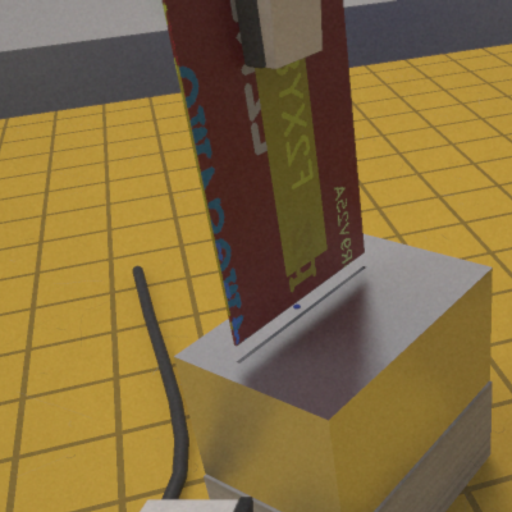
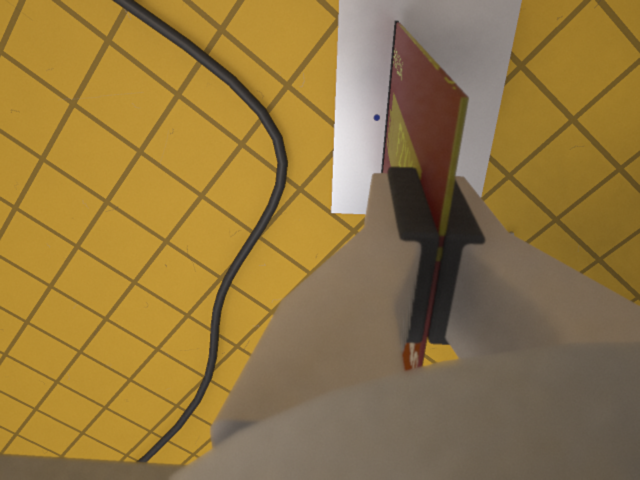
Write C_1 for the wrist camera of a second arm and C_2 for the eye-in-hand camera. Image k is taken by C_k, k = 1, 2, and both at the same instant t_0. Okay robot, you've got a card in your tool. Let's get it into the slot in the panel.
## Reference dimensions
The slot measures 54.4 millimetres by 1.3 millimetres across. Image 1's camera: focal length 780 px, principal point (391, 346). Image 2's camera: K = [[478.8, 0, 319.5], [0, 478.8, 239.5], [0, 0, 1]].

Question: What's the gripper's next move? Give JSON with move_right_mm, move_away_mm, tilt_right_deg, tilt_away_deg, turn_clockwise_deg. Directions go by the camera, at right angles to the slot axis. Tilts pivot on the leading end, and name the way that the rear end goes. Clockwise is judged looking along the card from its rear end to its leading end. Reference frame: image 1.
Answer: {"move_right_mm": -0.1, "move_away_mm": -0.1, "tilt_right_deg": 0, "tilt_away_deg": 0, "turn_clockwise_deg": 0}
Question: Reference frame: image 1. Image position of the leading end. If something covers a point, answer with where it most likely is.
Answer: (305, 295)
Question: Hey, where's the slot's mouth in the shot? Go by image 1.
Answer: (306, 310)
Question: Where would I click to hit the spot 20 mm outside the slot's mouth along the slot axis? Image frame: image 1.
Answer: (297, 244)
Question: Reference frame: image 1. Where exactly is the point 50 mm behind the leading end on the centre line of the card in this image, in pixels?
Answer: (279, 109)
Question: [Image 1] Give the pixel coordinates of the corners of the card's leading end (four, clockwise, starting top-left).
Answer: (238, 343), (359, 254), (362, 255), (240, 344)
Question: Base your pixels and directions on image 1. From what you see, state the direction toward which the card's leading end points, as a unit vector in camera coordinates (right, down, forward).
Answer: [0.06, 0.82, 0.57]
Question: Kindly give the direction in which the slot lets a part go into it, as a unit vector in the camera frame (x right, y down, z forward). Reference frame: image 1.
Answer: [0.06, 0.82, 0.58]
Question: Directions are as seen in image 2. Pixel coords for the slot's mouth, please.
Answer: (388, 117)
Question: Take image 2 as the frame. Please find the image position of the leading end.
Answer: (389, 121)
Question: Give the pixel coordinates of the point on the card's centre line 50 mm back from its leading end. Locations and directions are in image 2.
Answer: (406, 188)
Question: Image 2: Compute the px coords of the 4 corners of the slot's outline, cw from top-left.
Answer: (394, 24), (398, 24), (382, 195), (378, 195)
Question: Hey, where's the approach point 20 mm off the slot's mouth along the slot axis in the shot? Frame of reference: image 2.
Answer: (393, 138)
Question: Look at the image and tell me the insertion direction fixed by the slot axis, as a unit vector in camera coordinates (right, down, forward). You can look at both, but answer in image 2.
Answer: [0.05, -0.50, 0.87]
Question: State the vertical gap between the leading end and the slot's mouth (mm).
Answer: 4.6 mm
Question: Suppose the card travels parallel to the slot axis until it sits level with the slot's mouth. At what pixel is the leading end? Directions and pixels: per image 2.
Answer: (388, 117)
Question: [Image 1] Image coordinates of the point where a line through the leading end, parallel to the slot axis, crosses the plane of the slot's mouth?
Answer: (307, 310)
